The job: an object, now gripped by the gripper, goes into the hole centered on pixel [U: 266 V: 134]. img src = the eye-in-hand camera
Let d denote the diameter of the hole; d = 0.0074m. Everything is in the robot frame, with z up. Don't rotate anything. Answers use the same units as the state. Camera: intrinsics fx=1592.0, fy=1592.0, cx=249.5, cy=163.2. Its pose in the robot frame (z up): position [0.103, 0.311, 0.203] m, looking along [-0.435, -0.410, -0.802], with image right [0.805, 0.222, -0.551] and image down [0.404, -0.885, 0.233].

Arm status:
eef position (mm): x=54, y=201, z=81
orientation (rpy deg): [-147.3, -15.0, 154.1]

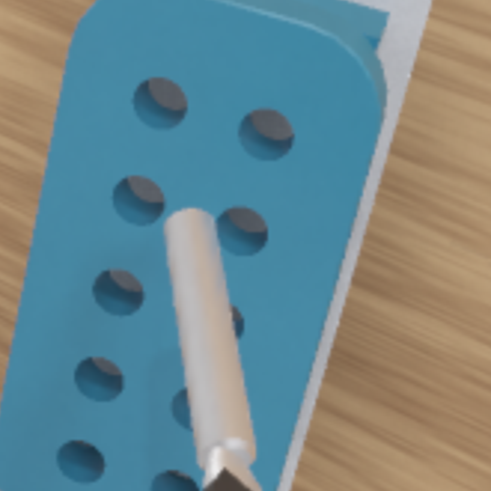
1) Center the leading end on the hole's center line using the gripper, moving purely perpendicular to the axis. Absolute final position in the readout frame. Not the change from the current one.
x=59, y=209, z=79
